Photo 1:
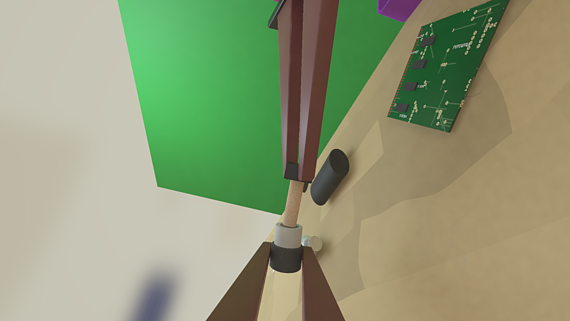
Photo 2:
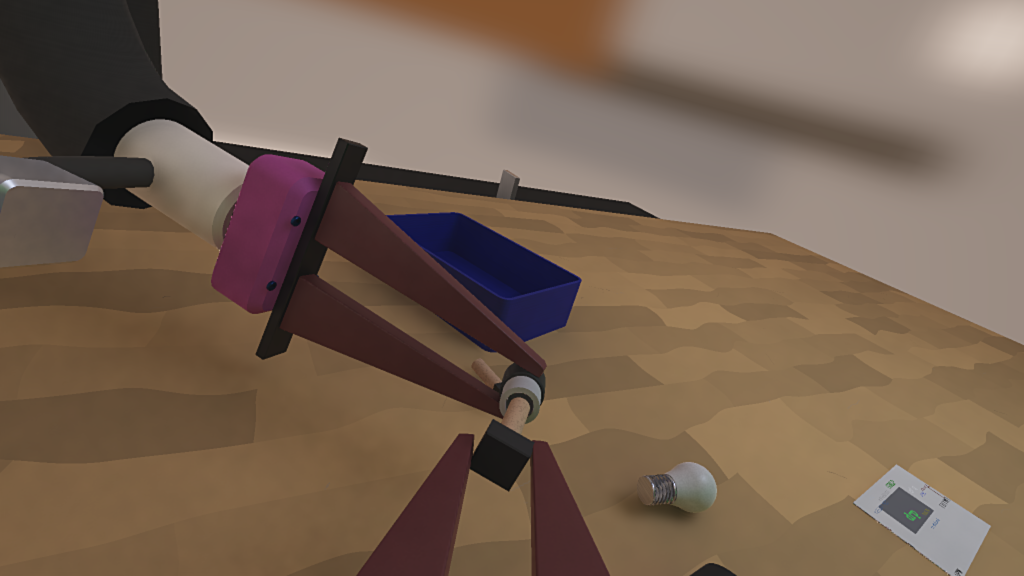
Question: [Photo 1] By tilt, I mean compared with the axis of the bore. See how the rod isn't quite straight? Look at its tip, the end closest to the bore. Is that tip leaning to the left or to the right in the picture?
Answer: Left
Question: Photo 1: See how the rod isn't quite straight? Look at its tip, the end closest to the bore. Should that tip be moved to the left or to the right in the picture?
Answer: Right
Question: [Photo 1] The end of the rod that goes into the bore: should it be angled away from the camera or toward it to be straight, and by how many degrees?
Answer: Toward the camera, 4°
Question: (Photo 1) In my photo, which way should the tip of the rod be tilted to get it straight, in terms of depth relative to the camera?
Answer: Toward the camera
